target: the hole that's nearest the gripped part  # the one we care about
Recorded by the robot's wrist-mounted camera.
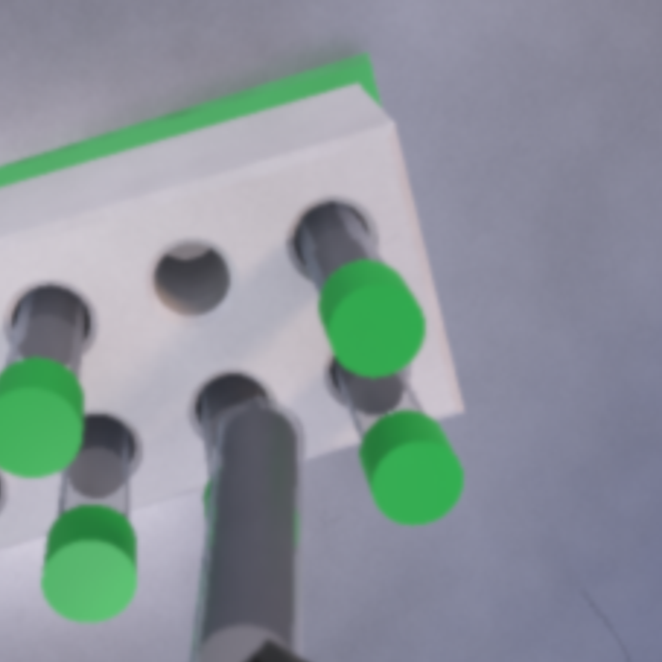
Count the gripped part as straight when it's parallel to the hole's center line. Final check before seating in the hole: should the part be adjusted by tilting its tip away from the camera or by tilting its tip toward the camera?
It should be adjusted by tilting its tip 6.6° away from the camera.

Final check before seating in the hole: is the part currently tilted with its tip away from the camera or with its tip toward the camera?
It is tilted with its tip 6.6° toward the camera.

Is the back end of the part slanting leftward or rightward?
It slants leftward.

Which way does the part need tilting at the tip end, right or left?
Left

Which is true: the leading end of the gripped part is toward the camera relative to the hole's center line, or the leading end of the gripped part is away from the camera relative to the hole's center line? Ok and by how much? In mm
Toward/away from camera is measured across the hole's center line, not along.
away, 3 mm

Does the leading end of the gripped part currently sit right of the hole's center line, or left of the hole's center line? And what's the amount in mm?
right, 5 mm

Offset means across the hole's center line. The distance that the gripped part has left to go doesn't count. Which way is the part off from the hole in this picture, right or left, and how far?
Right, 5 mm
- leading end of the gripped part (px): [261, 431]
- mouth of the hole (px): [192, 282]
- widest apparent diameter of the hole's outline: 78 px
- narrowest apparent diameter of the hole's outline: 73 px
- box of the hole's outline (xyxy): [153, 245, 230, 319]
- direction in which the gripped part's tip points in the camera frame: [0.00, -0.48, 0.88]
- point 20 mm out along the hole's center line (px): [198, 332]
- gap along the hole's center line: 45 mm
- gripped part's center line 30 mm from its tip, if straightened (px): [291, 575]
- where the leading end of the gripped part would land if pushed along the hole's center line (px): [232, 297]
